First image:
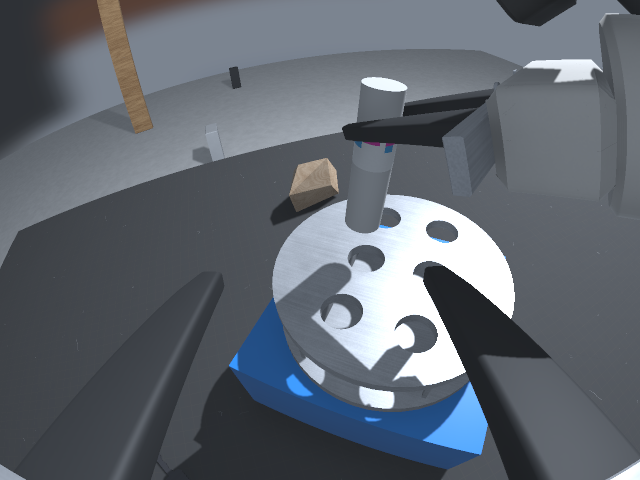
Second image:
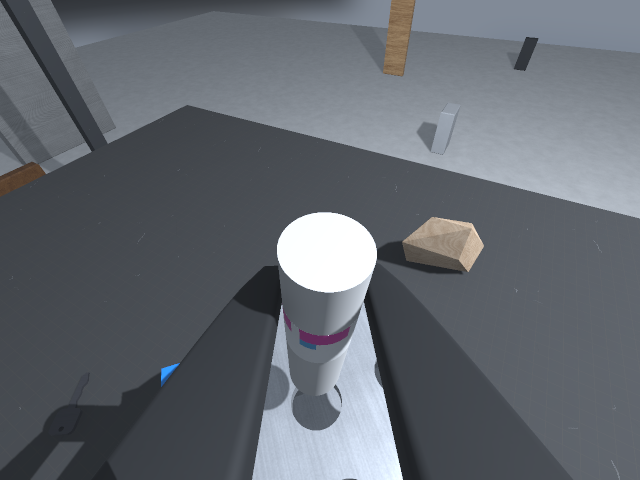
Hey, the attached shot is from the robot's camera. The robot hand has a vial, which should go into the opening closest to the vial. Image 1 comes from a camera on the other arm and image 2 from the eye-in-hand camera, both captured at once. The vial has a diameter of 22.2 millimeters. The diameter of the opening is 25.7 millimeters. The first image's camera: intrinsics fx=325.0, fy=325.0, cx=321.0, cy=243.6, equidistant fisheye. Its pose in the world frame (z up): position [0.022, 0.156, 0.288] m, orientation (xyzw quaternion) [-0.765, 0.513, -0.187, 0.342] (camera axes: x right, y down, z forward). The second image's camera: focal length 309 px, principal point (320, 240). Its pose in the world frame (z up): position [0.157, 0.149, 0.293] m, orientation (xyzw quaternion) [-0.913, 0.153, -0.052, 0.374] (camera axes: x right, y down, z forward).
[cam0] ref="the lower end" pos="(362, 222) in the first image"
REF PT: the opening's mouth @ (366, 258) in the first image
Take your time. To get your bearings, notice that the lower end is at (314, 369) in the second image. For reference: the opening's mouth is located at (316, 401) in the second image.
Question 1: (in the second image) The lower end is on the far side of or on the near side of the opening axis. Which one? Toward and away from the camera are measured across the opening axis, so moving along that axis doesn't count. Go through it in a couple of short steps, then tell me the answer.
The second image: lower end at (314, 369), opening at (316, 401)
The first image: lower end at (362, 222), opening at (366, 258)
Let g be the gap along the axis, d the offset away from the second image's camera, and s the offset to the right in the second image
s ≈ 0.4 mm
In the second image it looks 12.7 mm out along the axis: 0.29 g + 0.96 d = 12.7
In the first image it looks 22.1 mm out along the axis: 0.68 g + 0.36 d + 0.64 s = 22.1
Solving: g = 29.9 mm, d = 4.2 mm
=> Far side

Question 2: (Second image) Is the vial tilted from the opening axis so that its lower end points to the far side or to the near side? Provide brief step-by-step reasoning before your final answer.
If it were straight, the vial would be seen about 22° from end-on
It's seen about 16° from end-on
Its rear end leans 22 - 16 = 6° to the near side, so its lower end points to the far side
=> Far side
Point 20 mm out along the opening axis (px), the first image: (367, 236)
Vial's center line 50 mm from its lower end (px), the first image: (374, 152)
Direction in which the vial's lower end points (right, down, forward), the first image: [-0.05, 0.70, 0.71]
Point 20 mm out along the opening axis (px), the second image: (315, 387)
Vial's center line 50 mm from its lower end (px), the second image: (319, 321)
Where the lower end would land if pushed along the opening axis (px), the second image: (316, 392)
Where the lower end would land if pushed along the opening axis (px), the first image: (361, 255)

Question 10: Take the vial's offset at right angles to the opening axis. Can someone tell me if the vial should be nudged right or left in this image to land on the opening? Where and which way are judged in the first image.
It should be nudged right.

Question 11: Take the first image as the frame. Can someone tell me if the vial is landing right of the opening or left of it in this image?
It's landing left of it.

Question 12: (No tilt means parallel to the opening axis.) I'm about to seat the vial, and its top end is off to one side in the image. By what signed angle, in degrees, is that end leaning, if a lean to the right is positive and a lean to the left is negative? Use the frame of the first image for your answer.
7°

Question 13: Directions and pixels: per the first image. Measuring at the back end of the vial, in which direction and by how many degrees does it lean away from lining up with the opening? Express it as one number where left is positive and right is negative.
-7°
